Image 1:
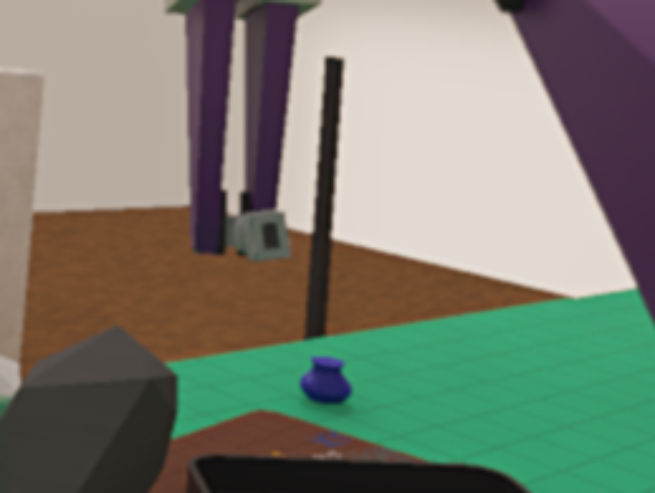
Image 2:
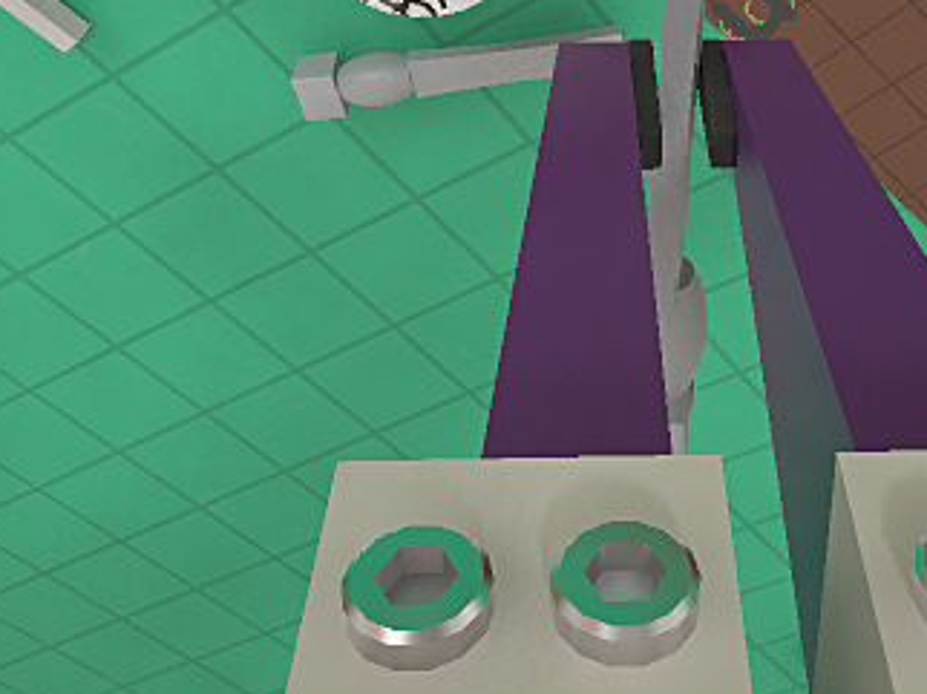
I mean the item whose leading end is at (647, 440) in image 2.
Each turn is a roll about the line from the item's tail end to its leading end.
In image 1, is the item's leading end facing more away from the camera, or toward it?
toward
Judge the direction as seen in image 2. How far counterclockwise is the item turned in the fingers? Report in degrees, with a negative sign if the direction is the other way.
-11
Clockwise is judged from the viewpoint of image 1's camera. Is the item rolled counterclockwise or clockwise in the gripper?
counterclockwise
